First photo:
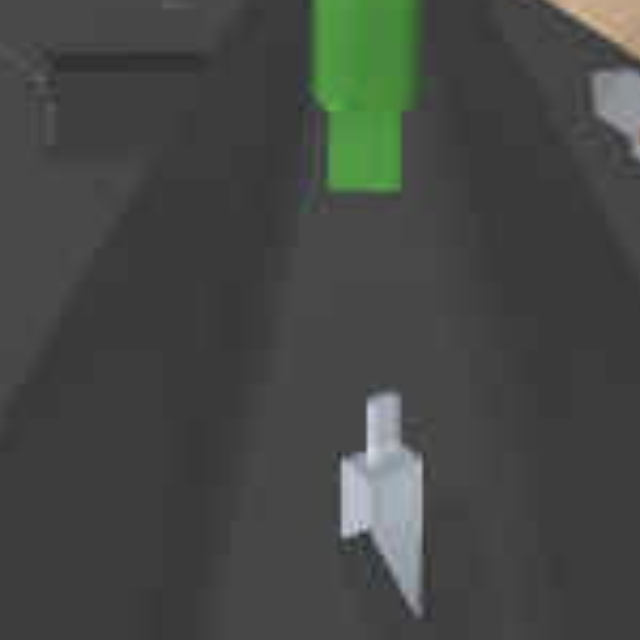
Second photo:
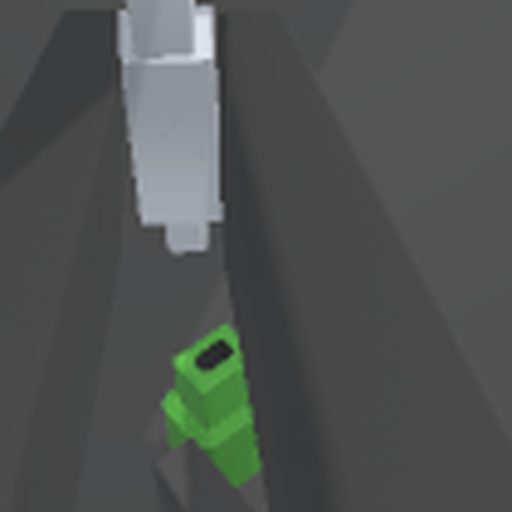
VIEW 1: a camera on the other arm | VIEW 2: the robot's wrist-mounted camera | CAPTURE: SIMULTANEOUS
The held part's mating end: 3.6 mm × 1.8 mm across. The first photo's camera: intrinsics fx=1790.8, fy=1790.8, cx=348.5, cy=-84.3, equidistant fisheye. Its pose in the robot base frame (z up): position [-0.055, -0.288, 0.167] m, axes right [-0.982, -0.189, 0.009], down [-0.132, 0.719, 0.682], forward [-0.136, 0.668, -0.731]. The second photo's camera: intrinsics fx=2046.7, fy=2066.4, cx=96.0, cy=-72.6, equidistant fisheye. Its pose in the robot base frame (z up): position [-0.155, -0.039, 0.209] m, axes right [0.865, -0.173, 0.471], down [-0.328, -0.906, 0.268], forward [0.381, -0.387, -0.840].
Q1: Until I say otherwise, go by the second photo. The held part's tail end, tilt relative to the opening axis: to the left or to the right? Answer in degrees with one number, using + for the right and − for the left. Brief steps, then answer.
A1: Leading end at (187, 243)
30 mm back along its center line: (166, 41)
If it were straight, that would be at (166, 37)
The difference has a component of 0.4 px to the left
At about 13.2 px/mm, that's 0.4 / 13.2 = 0.0 mm
Its tail end leans asin(0.0 / 30) = 0° that way
=> 0

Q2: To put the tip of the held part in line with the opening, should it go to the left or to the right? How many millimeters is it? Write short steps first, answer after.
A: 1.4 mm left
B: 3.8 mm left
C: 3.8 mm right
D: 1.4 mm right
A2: Leading end at (187, 243), opening at (213, 356)
Gap along the axis ≈ 24.5 mm
Pushed straight in, it lands at (200, 373)
Its miss has a component of 14.8 px to the left
Scale that way ≈ 10.22 px/mm
Offset = 14.8 / 10.22 = 1.4 mm
=> D

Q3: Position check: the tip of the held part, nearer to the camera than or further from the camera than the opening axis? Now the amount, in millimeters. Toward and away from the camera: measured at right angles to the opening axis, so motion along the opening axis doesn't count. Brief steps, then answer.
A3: The second photo: leading end at (187, 243), opening at (213, 356)
The first photo: leading end at (383, 399), opening at (364, 181)
Let g be the gap along the axis, d the offset away from the second photo's camera, and s the offset to the right in the second photo
s ≈ -1.5 mm
In the second photo it looks 10.0 mm out along the axis: 0.47 g + 0.88 d + 0.01 s = 10.0
In the first photo it looks 22.3 mm out along the axis: 0.9 g - 0.37 d + 0.24 s = 22.3
Solving: g = 24.5 mm, d = -1.7 mm
=> 1.7 mm nearer
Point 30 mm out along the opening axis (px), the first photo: (361, 439)
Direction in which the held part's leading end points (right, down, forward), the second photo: [0.09, 0.63, 0.77]
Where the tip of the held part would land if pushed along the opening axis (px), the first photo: (387, 184)

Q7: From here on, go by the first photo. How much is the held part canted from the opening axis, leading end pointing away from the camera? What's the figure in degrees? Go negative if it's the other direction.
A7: 1

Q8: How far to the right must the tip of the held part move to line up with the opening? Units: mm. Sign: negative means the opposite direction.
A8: -2.2

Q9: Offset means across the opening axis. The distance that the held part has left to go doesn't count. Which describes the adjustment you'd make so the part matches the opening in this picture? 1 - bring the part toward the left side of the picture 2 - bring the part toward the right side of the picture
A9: 1

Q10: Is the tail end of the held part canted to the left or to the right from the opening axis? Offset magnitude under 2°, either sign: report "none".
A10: none
